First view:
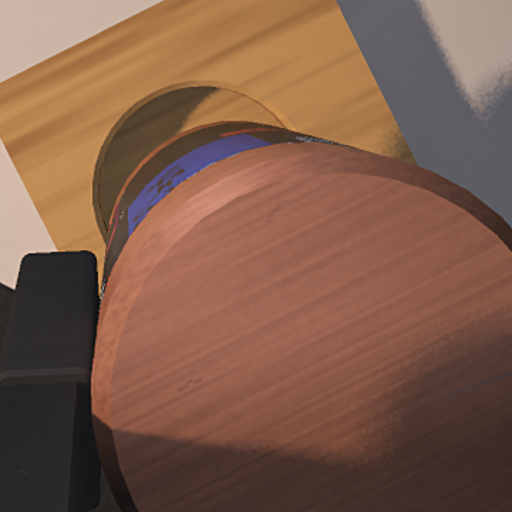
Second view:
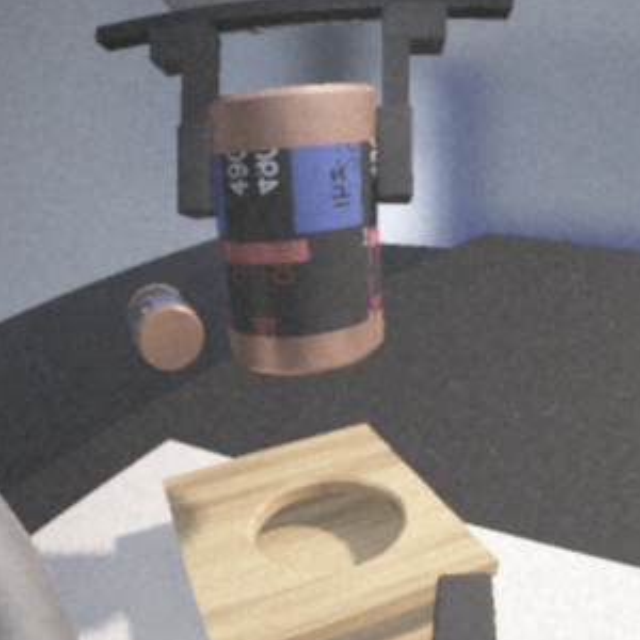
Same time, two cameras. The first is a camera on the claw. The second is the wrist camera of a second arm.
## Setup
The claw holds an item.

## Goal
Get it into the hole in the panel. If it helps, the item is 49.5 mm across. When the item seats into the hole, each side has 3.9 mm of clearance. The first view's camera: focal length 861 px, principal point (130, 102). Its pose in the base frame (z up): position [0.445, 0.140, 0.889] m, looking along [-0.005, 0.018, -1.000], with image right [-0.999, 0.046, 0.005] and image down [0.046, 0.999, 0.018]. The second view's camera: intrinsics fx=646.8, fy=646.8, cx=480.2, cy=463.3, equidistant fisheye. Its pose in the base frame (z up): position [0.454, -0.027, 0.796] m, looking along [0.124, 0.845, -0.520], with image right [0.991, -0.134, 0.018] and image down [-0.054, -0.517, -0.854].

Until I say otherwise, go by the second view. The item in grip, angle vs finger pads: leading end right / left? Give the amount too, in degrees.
0°
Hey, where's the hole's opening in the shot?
(327, 519)
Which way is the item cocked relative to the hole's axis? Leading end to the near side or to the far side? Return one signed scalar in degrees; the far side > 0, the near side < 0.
0
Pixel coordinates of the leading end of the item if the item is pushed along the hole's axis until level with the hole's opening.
(327, 514)
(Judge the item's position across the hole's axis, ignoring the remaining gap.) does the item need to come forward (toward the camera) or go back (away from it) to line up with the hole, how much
forward, 3 mm
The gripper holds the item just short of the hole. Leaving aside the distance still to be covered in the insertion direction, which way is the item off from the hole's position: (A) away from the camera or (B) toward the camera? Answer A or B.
A
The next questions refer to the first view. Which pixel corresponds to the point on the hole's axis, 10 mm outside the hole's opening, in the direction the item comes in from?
(206, 195)
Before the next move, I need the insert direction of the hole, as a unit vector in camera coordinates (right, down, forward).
[-0.01, -0.02, 1.00]
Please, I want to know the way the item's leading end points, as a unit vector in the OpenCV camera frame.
[-0.01, -0.02, 1.00]
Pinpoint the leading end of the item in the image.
(234, 247)
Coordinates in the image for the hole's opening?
(203, 191)
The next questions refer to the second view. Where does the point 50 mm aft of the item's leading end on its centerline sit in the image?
(296, 193)
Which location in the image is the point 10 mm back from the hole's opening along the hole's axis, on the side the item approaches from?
(324, 497)
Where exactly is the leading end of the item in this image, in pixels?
(308, 346)
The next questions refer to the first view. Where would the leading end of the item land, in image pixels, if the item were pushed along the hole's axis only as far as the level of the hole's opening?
(203, 201)
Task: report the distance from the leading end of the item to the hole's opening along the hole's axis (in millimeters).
67 mm
